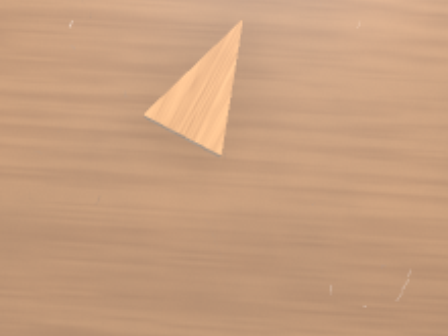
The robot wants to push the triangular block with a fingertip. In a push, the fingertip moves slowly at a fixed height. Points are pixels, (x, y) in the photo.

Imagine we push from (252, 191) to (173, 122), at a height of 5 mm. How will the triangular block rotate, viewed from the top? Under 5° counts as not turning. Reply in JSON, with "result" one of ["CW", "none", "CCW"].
{"result": "CW"}
